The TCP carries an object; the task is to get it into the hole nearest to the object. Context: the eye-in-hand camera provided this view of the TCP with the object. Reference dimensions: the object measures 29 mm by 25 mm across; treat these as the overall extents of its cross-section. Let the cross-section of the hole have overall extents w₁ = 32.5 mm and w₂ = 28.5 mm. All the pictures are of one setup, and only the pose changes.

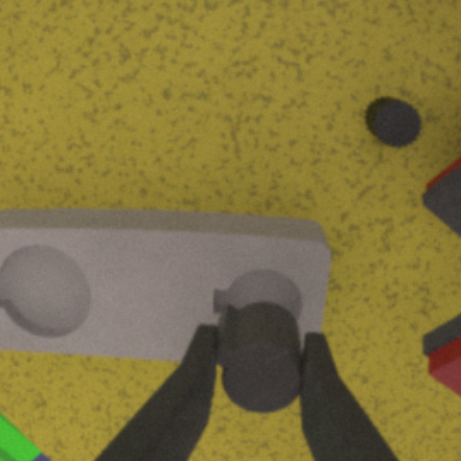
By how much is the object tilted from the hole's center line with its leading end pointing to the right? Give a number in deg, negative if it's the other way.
0
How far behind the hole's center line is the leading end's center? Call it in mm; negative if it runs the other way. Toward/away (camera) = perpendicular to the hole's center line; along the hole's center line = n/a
5.6
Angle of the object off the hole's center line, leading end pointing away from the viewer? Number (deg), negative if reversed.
3

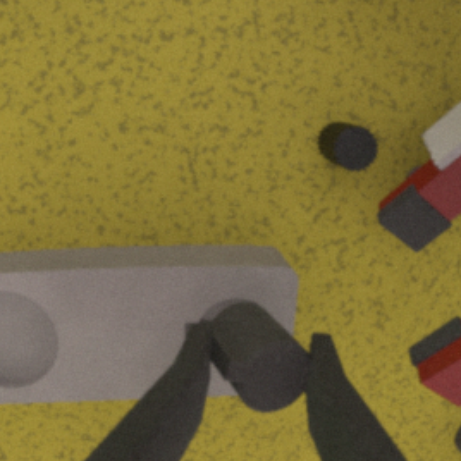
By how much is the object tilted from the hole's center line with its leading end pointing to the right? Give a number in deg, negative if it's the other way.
-11
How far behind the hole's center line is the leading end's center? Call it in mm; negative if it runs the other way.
-4.1
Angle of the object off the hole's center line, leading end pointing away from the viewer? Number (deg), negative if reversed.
-4

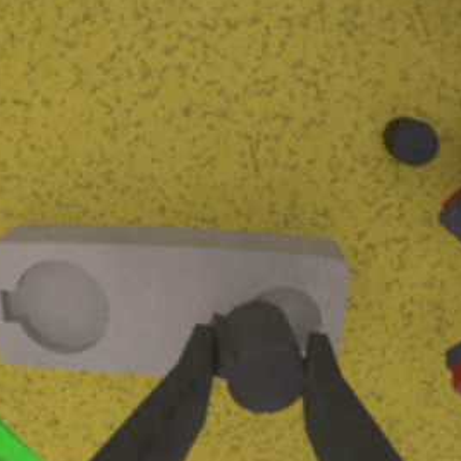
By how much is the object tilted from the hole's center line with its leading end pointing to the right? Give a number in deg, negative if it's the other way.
-9
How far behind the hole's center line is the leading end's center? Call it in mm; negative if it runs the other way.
-0.7
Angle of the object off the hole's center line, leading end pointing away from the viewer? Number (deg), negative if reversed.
-2

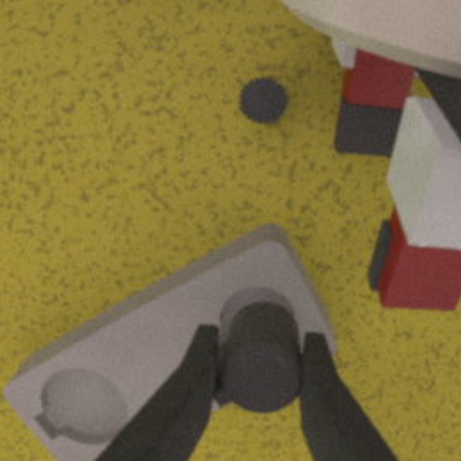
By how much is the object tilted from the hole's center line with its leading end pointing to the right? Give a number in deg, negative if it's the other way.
0
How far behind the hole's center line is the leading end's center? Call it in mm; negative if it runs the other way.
-1.3
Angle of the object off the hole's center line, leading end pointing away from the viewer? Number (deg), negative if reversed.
0

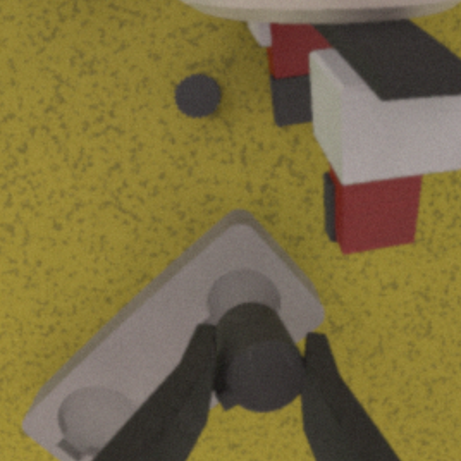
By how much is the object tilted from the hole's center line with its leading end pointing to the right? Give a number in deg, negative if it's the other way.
-8
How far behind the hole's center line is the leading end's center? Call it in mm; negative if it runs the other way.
2.5
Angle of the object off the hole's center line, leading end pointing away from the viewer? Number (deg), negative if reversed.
0

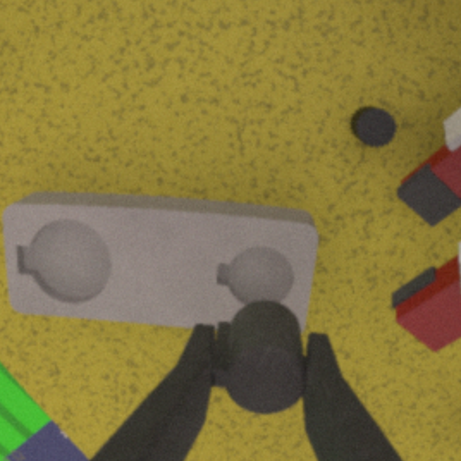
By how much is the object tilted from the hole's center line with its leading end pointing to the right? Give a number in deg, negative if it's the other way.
-1
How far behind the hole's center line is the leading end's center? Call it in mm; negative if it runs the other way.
2.5
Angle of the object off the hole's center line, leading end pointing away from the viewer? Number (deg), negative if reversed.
-3
